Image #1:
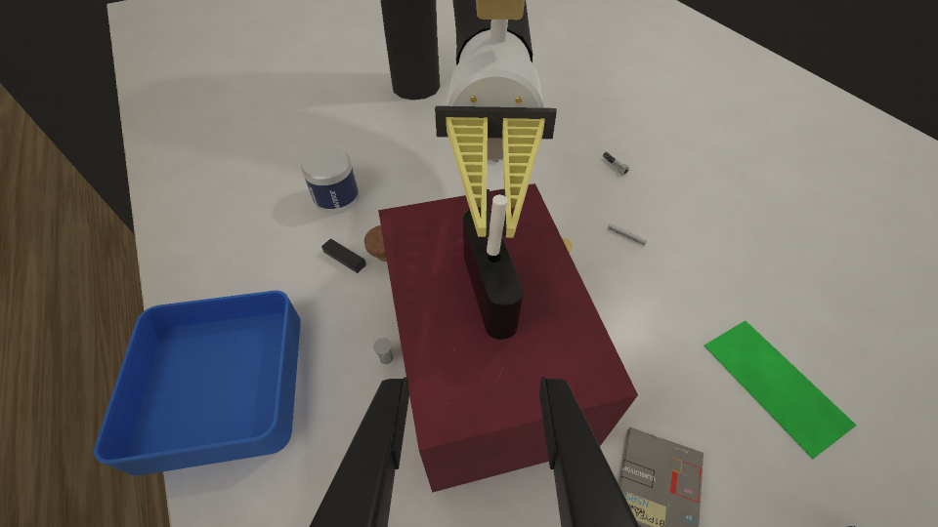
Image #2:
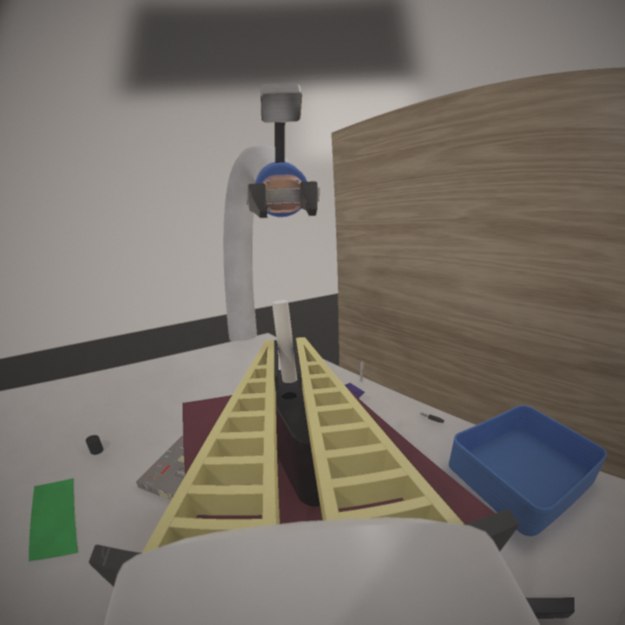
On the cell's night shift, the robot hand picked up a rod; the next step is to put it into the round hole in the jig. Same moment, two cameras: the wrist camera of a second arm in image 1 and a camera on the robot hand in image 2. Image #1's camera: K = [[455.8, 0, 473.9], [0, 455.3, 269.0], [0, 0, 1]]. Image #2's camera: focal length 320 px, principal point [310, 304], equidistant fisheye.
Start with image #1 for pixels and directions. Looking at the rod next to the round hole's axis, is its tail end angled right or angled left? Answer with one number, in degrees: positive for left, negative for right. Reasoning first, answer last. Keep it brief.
Tip at [493, 250]
30 mm back along its center line: [497, 217]
If it were straight, that would be at [495, 217]
The difference has a component of 2.7 px right
At about 1.74 px/mm, that's 2.7 / 1.74 = 1.6 mm
Its tail end leans asin(1.6 / 30) = 3° that way, so its tip points left
Final answer: -3
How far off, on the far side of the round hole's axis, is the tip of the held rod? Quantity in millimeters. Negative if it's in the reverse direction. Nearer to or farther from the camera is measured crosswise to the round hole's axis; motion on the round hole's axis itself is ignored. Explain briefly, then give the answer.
Image #1: tip at [493, 250], round hole at [494, 256]
Image #2: tip at [289, 379], round hole at [289, 395]
Let g be the gap along the axis, d the offset away from image #1's camera, and s the offset to the right in image #1
s ≈ -1.1 mm
In image #1 it looks 3.8 mm out along the axis: 0.63 g + 0.78 d = 3.8
In image #2 it looks 8.6 mm out along the axis: 0.88 g - 0.48 d + 0.02 s = 8.6
Solving: g = 8.6 mm, d = -2.1 mm
Final answer: -2.1
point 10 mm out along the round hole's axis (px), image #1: [495, 246]
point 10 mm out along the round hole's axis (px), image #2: [287, 379]
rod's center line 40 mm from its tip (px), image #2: [280, 309]
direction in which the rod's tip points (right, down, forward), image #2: [0.10, 0.97, 0.22]
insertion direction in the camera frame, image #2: [0.04, 0.97, 0.22]
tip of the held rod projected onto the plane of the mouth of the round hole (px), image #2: [291, 393]
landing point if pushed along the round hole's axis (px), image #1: [492, 259]
